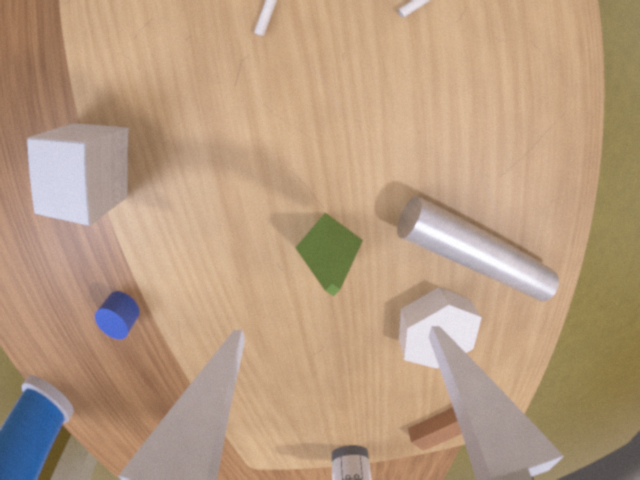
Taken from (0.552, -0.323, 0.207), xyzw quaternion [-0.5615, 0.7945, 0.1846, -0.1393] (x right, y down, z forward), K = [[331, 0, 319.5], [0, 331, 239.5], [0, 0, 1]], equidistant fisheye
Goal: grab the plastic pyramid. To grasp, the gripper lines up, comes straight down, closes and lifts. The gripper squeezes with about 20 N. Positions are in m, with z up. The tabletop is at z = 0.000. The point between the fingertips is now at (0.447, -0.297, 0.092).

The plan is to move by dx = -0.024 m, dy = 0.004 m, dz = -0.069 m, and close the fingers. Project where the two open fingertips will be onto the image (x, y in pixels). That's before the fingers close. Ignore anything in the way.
(271, 291) and (401, 289)

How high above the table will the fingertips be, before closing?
0.023 m

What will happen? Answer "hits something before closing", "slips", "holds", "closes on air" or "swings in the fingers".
closes on air
